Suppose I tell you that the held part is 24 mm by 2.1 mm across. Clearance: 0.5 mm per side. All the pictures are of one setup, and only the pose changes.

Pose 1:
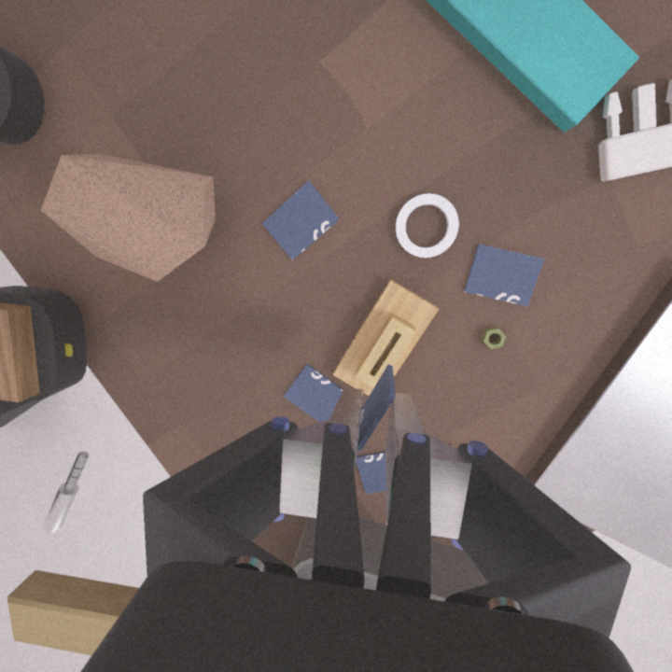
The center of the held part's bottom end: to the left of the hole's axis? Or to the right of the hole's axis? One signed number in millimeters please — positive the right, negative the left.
-3.6
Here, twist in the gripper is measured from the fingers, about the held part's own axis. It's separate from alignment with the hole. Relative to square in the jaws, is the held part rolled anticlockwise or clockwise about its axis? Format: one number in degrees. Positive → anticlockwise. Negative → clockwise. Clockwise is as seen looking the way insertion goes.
-24
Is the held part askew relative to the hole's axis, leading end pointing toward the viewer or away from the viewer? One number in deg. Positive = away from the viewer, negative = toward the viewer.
0
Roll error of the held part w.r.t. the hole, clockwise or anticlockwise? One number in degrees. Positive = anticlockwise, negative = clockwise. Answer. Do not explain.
2

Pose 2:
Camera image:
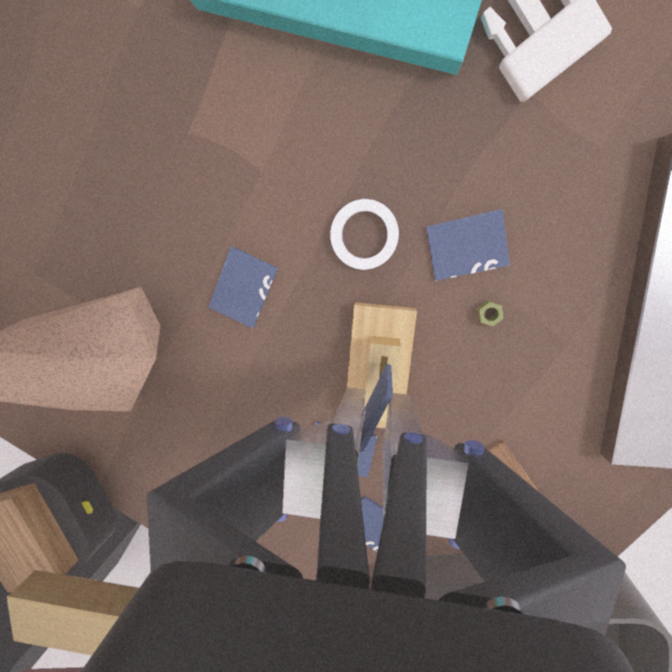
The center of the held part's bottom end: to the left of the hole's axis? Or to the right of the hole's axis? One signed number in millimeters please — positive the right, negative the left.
-1.9
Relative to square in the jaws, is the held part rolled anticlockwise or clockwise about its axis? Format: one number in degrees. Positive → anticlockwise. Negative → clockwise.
-19
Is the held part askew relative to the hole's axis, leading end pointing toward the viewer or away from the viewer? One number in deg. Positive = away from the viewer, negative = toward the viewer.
0
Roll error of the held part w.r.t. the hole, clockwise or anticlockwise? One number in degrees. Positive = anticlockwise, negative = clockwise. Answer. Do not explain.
-19

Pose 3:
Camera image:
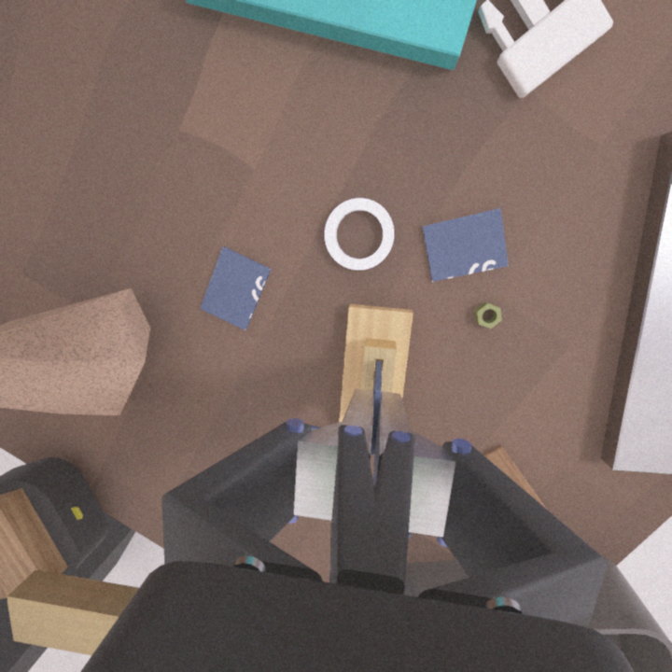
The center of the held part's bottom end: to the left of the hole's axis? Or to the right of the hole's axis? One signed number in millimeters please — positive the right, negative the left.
0.0
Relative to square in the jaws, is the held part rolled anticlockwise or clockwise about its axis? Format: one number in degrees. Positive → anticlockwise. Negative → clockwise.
0
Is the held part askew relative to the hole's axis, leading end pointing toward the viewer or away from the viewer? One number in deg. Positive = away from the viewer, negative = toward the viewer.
0
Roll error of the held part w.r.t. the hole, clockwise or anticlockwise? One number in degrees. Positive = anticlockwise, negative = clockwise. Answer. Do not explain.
0

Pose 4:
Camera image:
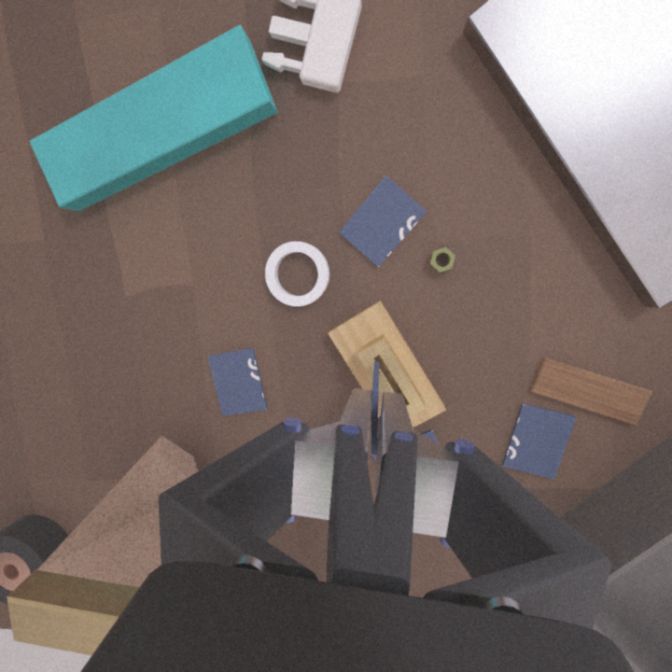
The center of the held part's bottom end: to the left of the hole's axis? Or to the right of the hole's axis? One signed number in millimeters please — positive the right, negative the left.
-6.2
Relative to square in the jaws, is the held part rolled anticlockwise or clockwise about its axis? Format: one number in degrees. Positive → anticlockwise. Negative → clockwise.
5
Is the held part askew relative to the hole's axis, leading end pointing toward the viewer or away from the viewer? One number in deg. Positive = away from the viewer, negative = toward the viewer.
-4
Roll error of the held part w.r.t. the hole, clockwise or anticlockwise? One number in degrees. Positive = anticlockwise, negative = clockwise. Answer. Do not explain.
-32
